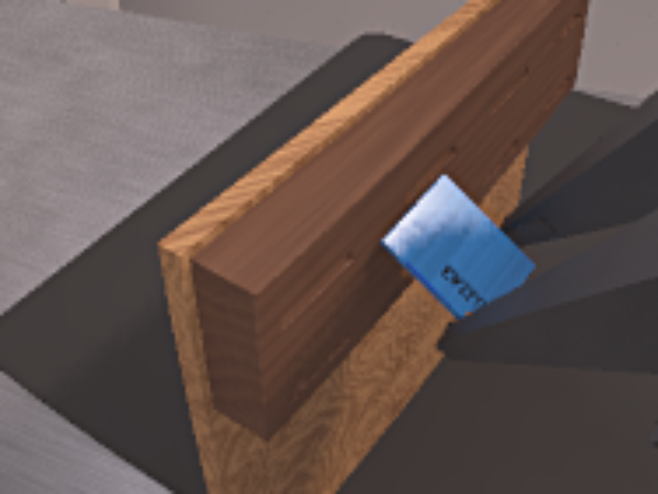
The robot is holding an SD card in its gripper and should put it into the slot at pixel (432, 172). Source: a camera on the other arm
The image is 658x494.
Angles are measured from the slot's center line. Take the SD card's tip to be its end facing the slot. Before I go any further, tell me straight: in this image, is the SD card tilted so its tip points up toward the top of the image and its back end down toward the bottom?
Yes
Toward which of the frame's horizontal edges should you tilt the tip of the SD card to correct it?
Toward the bottom edge
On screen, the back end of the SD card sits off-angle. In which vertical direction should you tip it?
Up
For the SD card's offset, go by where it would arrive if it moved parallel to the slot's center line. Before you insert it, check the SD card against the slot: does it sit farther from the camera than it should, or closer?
Closer
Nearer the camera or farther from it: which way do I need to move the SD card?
Farther from it.
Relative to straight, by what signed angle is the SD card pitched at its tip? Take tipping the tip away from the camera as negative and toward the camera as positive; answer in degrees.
+25.2°
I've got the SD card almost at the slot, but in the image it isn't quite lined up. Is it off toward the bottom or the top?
bottom
